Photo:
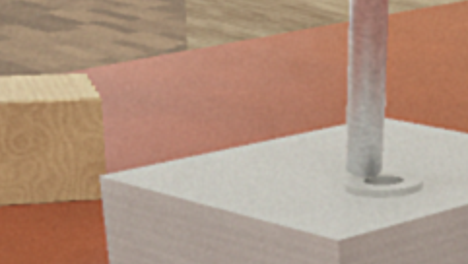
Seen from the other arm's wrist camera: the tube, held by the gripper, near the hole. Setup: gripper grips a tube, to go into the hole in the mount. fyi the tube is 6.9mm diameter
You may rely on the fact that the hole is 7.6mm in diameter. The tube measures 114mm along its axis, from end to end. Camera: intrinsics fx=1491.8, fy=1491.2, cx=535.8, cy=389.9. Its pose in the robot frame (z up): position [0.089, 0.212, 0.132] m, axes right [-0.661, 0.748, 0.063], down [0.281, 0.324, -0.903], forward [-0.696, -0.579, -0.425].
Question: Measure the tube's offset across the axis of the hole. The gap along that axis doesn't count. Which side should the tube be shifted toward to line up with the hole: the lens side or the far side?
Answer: the lens side
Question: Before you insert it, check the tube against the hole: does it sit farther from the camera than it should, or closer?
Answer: Farther
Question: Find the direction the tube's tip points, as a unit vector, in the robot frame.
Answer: [-0.17, -0.21, -0.96]
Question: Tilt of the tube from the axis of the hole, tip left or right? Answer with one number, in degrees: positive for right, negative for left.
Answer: -4.1
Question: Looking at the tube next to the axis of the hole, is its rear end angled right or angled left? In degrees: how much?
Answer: right, 4.1°
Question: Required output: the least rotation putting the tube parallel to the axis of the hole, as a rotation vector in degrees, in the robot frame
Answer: [17, -10, -1]
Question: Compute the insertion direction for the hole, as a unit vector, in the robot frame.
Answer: [0.00, 0.09, -1.00]
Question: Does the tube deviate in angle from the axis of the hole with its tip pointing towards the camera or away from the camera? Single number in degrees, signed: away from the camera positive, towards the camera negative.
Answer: 19.2
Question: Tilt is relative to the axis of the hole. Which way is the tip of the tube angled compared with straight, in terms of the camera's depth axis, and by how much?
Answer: Away from the camera, 19.2°
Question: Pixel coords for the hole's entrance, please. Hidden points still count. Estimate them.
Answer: (383, 180)
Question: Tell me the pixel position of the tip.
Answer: (364, 167)
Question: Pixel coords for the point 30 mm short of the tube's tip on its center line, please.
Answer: (368, 21)
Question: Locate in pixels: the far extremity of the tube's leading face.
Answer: (364, 157)
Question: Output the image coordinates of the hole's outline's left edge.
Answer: (363, 181)
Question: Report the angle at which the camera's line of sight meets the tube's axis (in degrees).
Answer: 57.7°
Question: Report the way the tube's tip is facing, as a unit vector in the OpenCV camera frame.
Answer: [-0.10, 0.76, 0.64]
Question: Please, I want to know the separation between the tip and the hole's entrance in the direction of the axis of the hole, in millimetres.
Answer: 2 mm
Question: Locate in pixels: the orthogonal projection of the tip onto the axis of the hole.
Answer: (383, 171)
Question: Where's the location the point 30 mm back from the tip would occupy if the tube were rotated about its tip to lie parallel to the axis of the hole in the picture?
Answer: (356, 4)
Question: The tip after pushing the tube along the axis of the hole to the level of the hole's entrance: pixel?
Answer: (364, 176)
